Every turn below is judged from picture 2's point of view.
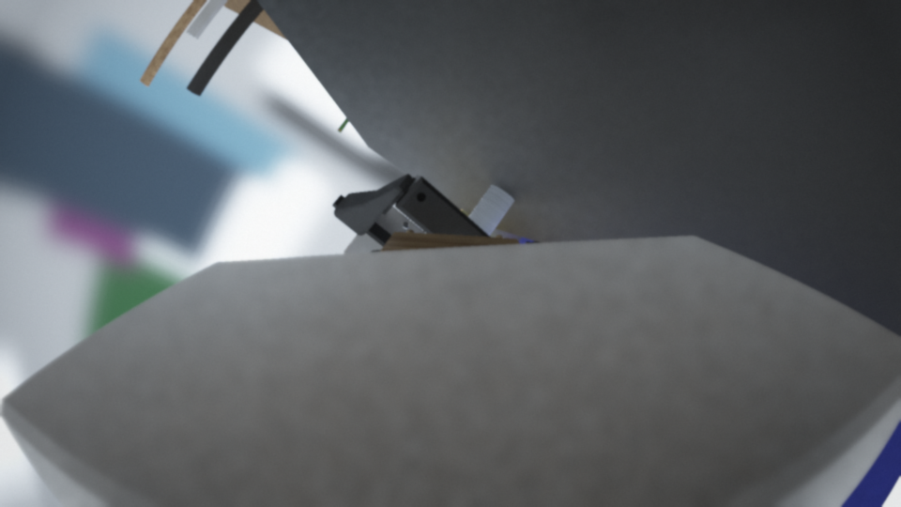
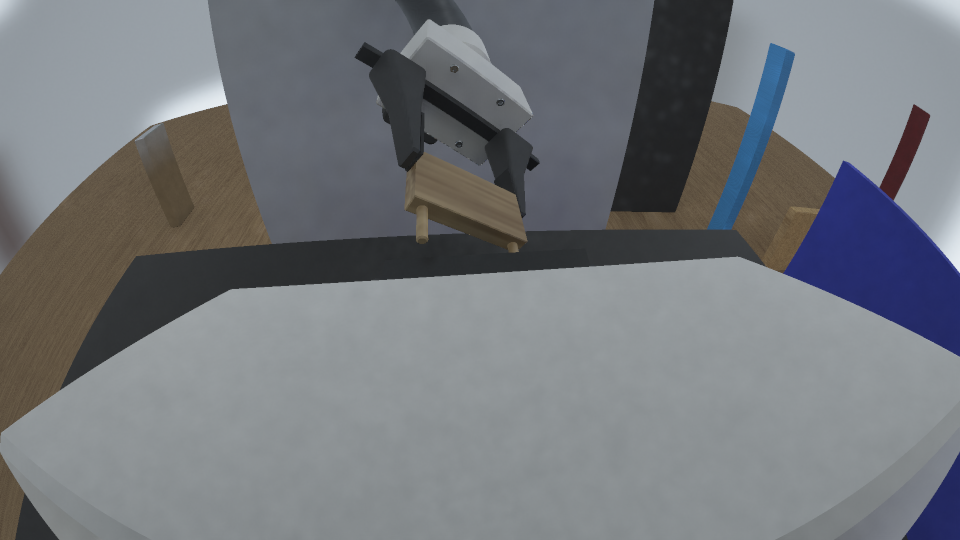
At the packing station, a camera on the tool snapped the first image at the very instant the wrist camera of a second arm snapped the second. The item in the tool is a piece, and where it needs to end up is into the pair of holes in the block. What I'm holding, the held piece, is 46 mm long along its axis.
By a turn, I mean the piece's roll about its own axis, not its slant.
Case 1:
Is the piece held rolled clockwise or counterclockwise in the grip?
counterclockwise

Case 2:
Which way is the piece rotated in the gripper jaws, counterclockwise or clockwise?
counterclockwise

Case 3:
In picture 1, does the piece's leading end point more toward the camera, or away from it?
away
